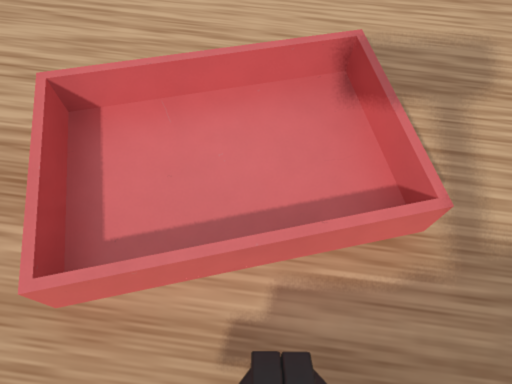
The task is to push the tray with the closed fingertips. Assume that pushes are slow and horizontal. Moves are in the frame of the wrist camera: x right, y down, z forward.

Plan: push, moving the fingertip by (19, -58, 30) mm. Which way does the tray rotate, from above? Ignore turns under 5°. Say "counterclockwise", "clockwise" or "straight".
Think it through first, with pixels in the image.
The push goes from (280, 359) to (322, 175).
In the image, it goes mostly up.
The center of mass is at (228, 157). Projected to the push's height, it's at (227, 145).
The push's line passes right of the center of mass.
Pushing up, right of the center of mass, turns it counterclockwise.
Answer: counterclockwise

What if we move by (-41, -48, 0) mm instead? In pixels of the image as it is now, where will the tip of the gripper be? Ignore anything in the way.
(147, 202)
